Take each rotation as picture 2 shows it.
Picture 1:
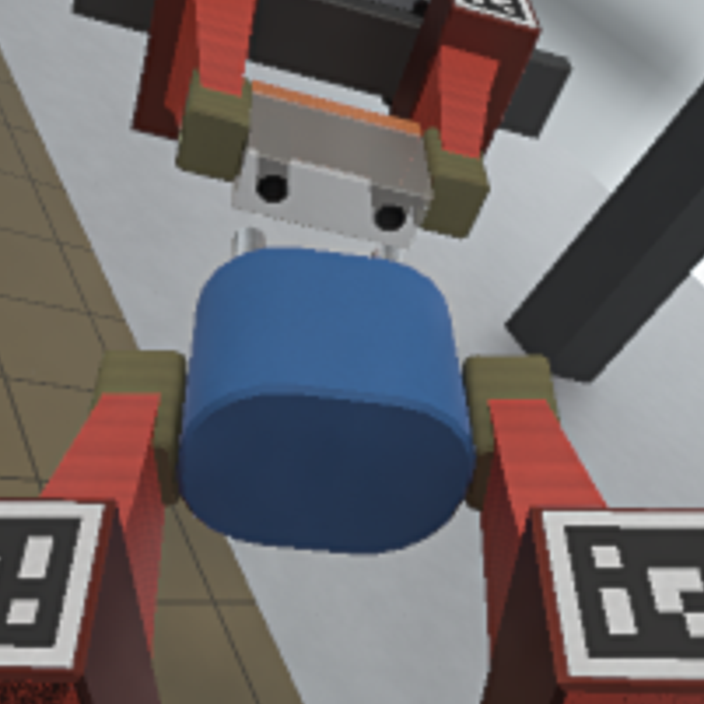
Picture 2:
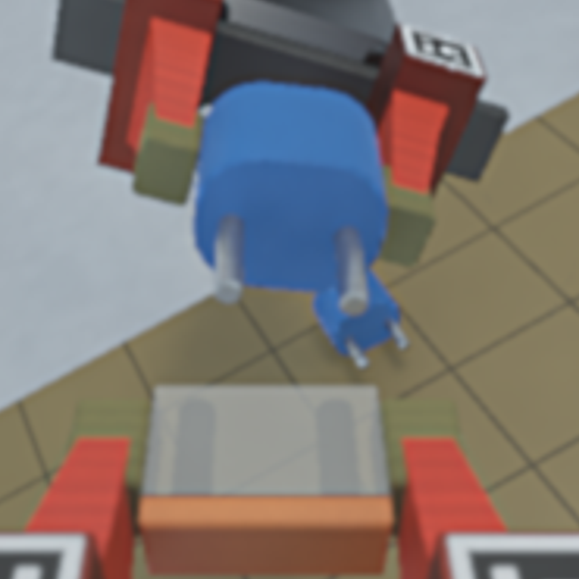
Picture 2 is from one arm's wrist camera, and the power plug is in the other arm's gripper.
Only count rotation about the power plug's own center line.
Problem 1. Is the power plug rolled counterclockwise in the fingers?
Yes
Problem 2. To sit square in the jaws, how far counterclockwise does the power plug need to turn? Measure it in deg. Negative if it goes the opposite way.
-9
